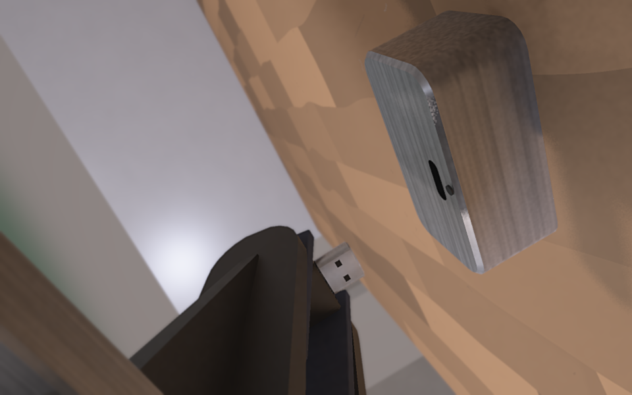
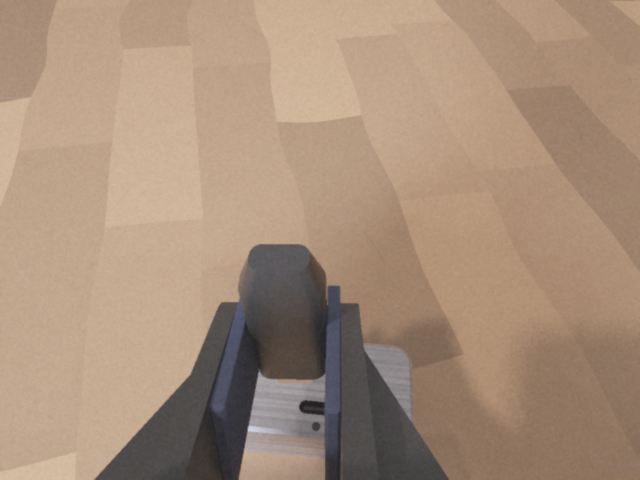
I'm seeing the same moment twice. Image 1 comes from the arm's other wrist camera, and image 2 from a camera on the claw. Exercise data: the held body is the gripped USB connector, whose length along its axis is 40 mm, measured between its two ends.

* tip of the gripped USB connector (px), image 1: [356, 258]
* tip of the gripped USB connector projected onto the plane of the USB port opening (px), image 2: [295, 412]
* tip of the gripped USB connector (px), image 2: [295, 378]
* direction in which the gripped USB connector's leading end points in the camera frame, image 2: [0.02, 0.65, 0.76]
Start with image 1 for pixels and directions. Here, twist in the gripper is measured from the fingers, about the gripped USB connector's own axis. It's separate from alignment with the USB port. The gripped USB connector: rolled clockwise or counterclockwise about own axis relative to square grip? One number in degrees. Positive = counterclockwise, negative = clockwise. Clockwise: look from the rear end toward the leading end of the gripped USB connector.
0
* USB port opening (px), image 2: [317, 408]
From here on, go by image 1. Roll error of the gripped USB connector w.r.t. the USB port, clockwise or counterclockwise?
counterclockwise
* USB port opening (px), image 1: [437, 180]
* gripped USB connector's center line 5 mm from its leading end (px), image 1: [332, 272]
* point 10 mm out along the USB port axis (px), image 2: [319, 392]
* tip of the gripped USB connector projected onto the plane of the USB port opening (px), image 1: [448, 205]
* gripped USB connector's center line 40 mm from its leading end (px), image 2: [279, 257]
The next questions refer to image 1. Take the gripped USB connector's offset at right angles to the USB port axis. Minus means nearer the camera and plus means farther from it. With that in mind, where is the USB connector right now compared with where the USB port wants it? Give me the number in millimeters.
+2 mm
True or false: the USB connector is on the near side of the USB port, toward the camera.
False
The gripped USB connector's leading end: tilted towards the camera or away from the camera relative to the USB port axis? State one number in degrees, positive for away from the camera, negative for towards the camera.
-3
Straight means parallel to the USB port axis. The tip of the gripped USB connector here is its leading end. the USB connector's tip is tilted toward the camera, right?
yes
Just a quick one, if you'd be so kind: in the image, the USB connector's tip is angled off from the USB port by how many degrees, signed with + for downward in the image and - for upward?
-2°
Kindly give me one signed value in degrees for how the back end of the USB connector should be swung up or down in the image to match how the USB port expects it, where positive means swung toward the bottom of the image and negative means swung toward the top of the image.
-2°
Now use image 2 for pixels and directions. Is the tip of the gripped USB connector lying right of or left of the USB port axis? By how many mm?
left, 5 mm
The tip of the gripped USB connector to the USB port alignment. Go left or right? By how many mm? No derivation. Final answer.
right, 5 mm
